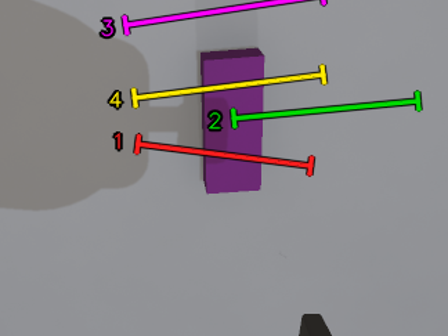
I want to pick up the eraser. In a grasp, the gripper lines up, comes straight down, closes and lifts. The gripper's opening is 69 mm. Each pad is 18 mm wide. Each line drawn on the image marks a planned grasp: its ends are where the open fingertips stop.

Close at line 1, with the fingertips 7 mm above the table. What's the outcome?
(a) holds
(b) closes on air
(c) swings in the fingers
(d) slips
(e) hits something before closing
a
